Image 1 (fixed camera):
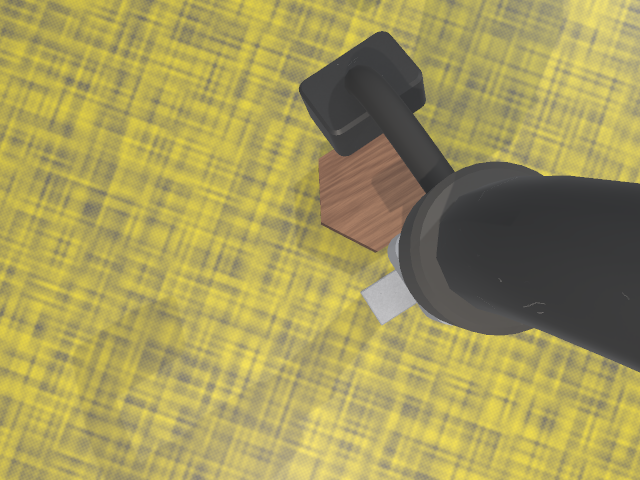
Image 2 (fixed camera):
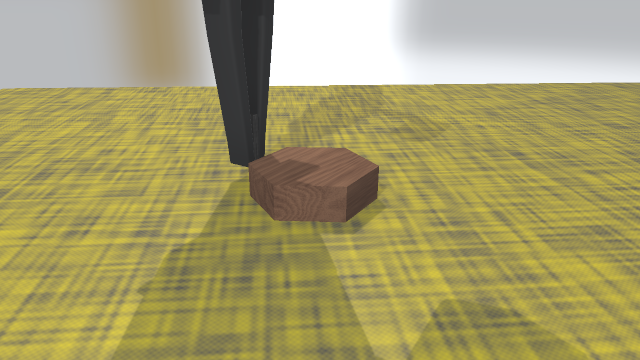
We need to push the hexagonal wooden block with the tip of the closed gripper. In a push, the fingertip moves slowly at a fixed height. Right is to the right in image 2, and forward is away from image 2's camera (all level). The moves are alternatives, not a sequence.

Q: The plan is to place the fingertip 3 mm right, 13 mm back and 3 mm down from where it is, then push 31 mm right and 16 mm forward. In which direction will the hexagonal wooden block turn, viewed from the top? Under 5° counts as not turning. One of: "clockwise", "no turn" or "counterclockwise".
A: clockwise

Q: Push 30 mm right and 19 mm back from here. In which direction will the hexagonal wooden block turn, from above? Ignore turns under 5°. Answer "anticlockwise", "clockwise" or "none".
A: none

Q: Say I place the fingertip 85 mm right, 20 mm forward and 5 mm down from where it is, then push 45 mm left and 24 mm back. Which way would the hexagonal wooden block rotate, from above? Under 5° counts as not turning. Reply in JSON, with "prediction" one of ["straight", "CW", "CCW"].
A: {"prediction": "CCW"}

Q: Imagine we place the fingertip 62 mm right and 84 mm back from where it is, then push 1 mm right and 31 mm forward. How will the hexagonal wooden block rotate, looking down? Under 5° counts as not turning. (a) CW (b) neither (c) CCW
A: c

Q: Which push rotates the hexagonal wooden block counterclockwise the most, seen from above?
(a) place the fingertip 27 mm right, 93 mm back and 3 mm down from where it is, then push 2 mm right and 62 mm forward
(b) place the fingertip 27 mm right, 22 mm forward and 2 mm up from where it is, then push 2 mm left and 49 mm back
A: (b)

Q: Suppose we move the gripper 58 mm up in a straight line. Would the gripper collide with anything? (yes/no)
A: no

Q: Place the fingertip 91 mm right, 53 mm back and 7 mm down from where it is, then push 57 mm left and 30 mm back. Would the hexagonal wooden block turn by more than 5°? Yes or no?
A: Yes

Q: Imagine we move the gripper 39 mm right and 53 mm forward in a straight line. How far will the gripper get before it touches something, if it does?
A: All the way

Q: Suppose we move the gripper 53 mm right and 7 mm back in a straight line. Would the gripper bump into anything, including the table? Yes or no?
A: Yes

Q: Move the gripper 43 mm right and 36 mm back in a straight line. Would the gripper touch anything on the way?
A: Yes.

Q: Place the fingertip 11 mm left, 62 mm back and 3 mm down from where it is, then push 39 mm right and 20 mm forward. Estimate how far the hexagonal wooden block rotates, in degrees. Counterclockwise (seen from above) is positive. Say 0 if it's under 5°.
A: 0

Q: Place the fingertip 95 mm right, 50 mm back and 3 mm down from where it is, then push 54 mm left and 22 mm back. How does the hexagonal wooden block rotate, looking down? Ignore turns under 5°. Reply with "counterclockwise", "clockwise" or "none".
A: clockwise

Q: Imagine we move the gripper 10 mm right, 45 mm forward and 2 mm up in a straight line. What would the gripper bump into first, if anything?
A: Nothing

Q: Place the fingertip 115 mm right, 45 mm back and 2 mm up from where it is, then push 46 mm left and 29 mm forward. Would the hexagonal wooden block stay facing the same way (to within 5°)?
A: No.
